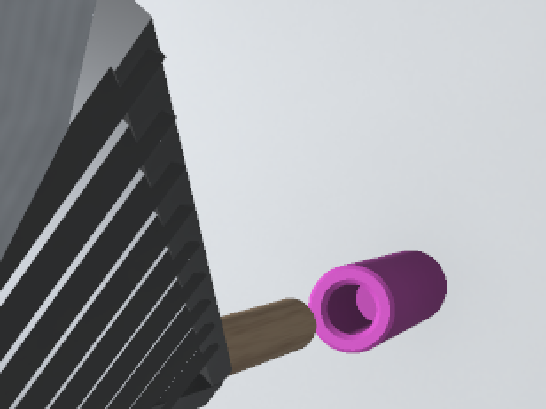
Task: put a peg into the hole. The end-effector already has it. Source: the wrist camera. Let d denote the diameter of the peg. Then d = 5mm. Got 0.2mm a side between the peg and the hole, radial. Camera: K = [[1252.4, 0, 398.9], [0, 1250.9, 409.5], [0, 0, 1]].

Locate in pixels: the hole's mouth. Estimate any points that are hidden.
[350, 309]
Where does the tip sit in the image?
[294, 323]
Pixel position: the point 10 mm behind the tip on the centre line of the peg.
[247, 338]
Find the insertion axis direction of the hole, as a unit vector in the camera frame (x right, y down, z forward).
[0.21, -0.17, 0.96]
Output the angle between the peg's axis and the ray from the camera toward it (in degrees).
25 degrees
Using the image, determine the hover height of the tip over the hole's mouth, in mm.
11.7 mm
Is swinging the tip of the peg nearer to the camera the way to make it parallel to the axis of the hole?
no
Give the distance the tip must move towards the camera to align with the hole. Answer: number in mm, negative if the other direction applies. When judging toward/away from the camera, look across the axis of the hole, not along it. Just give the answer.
2.5
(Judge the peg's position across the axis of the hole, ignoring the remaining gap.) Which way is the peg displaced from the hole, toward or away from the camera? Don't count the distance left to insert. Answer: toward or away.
away
